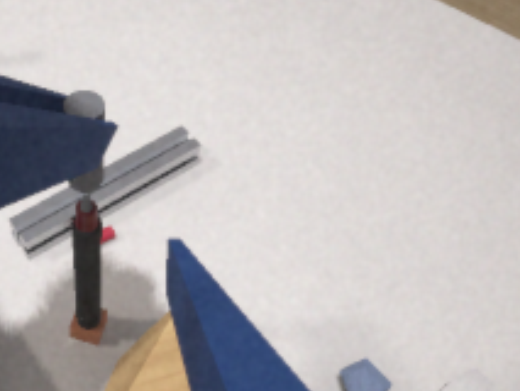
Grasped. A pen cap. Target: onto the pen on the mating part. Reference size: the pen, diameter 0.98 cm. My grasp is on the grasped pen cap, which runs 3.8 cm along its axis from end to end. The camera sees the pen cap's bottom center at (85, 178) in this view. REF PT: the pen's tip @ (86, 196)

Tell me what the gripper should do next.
It's lined up and straight, so push it straight on.

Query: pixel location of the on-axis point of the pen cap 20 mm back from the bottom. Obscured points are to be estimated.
(84, 143)

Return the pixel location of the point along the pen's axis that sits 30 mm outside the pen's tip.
(85, 145)

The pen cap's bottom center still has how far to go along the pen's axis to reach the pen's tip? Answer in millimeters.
11.2 mm

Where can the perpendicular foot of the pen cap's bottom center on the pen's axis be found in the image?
(85, 178)

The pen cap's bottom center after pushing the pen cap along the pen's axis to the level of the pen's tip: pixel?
(85, 196)
